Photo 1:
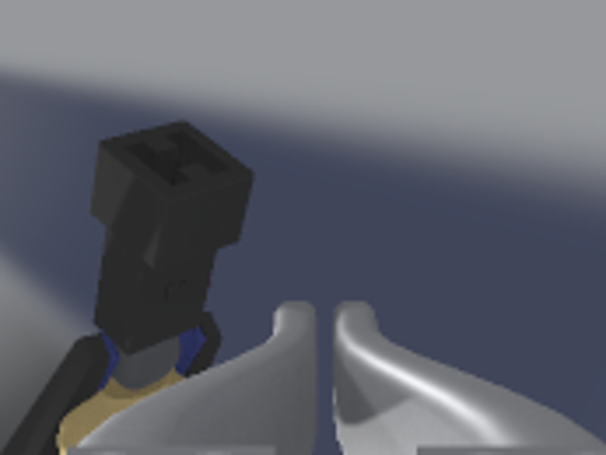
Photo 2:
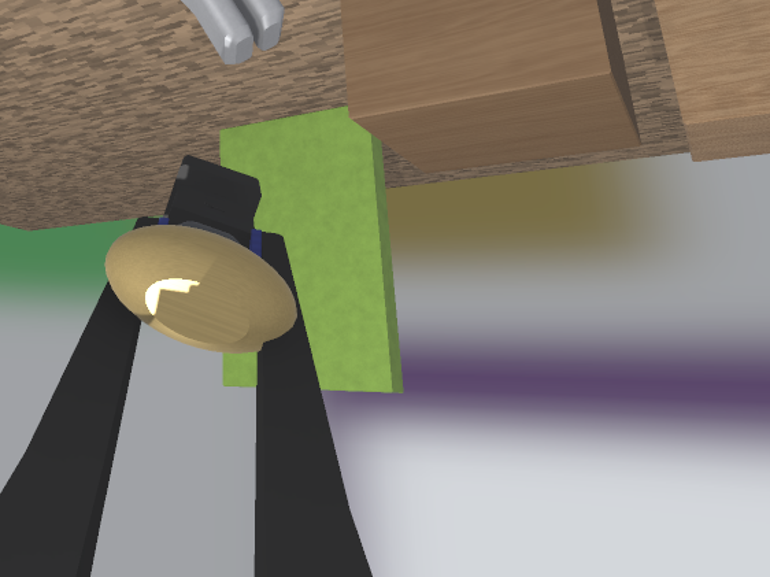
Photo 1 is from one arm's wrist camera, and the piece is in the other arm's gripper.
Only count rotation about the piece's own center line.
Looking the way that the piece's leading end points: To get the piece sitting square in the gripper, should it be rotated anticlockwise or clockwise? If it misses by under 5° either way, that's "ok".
Anticlockwise
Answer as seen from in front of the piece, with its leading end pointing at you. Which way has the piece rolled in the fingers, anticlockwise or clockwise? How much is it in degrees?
Anticlockwise, 13°
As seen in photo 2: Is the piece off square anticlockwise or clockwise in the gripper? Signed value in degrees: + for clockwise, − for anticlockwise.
13
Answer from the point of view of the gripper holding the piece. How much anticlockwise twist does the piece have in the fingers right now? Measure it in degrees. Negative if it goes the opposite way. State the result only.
-13
